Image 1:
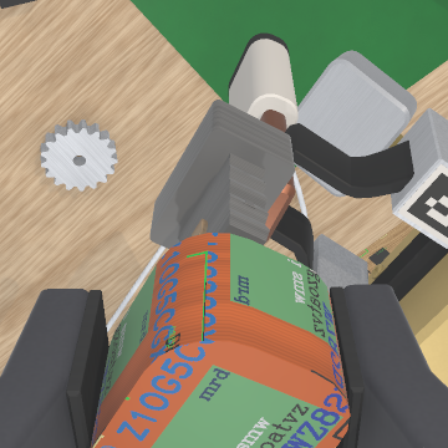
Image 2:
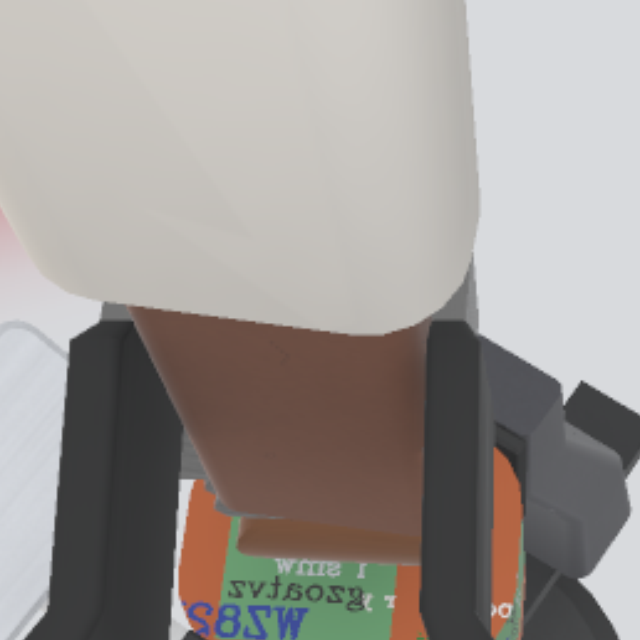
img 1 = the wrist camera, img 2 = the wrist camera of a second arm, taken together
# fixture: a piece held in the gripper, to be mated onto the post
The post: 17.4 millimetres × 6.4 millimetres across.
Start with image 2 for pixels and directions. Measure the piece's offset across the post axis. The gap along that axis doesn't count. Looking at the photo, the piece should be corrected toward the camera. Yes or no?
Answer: Yes
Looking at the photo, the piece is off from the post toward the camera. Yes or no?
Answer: No
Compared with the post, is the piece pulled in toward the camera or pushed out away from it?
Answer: Pushed out
